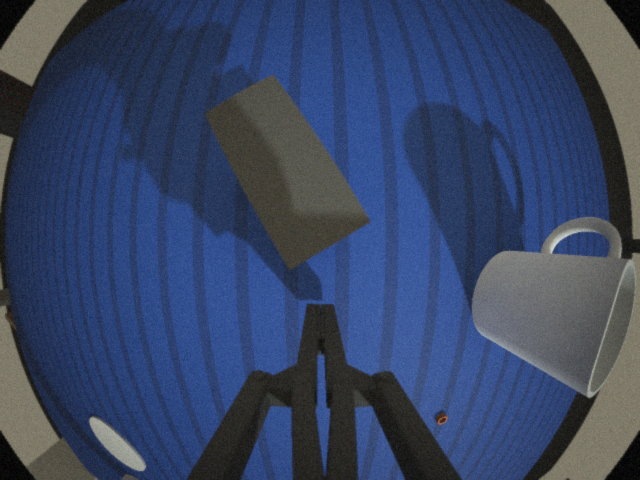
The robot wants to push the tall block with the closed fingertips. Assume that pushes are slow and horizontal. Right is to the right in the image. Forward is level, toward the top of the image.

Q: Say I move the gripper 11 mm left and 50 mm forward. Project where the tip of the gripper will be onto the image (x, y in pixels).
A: (300, 223)

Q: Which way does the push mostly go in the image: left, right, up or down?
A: up

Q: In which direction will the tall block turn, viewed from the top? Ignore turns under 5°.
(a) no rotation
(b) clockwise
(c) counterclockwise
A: a

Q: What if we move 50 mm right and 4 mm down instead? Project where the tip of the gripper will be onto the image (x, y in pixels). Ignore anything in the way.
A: (401, 306)

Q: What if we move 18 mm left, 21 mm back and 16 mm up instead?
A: (286, 357)

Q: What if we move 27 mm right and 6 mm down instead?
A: (364, 307)

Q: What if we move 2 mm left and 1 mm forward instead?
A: (316, 310)
